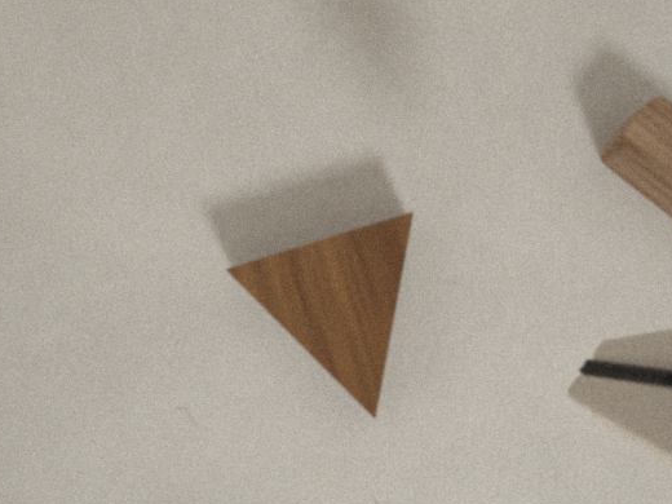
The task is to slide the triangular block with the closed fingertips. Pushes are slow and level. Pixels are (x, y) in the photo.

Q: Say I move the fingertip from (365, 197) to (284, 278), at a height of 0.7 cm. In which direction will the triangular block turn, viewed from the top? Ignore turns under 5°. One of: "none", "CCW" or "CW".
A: CCW
